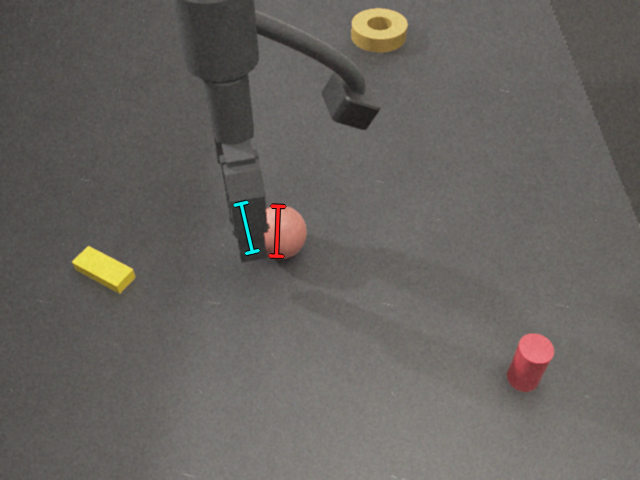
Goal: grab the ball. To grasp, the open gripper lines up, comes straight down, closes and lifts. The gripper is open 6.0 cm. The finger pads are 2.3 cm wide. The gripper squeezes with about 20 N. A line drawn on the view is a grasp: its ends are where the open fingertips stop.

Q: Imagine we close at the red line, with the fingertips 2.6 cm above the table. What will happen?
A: It's held firmly, and lifts cleanly.
